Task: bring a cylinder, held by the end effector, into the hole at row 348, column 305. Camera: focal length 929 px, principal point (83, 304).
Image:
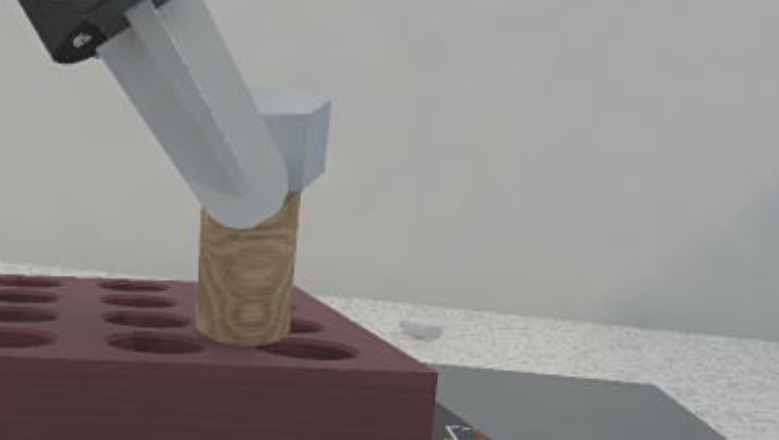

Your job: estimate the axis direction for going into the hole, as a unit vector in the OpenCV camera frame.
[-0.04, 0.99, 0.16]
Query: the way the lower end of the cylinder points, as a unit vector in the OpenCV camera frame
[0.01, 0.91, 0.41]
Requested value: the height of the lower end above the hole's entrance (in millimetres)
5.1 mm
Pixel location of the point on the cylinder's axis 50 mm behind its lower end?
(252, 162)
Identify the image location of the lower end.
(242, 325)
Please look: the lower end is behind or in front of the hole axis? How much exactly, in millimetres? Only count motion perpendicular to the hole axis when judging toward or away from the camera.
Can't tell exactly from this view: probably between 7.0 mm in front and 6.0 mm behind. A closer look or another angle would help.
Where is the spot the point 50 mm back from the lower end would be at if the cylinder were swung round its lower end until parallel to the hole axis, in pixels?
(254, 156)
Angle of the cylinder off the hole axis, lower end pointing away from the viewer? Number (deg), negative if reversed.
15
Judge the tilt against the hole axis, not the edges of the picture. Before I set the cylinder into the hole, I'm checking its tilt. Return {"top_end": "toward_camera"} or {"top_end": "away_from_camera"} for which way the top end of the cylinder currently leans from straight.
{"top_end": "toward_camera"}
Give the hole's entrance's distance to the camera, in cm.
28.2 cm
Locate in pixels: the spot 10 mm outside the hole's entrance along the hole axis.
(308, 314)
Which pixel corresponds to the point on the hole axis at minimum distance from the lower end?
(307, 331)
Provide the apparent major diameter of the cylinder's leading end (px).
93 px
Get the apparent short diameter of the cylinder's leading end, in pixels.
39 px
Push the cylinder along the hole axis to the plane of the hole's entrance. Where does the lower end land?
(241, 342)
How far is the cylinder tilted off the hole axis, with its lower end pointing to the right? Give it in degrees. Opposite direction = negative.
0
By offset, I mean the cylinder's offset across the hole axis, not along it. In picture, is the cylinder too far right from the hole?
No
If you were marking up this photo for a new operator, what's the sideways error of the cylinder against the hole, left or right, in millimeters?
Left, 18.9 mm
